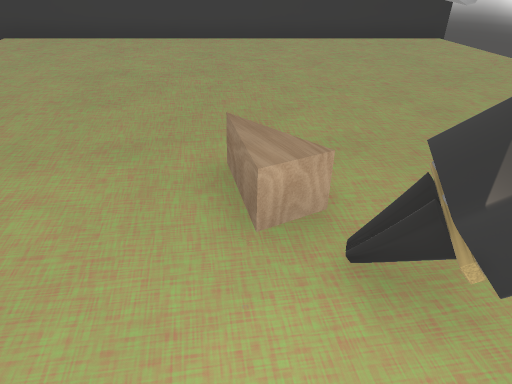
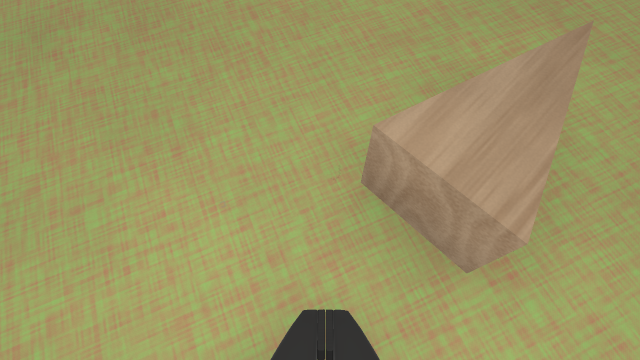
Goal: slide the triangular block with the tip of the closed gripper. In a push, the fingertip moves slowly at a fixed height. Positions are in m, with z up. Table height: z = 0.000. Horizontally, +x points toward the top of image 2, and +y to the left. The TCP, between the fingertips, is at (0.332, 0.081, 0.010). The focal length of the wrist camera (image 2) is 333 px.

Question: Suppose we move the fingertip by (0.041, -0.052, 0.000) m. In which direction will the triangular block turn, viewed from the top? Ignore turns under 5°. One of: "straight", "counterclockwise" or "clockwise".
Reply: counterclockwise

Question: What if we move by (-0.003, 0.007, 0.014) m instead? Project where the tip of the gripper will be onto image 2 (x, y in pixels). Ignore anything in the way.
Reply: (303, 320)
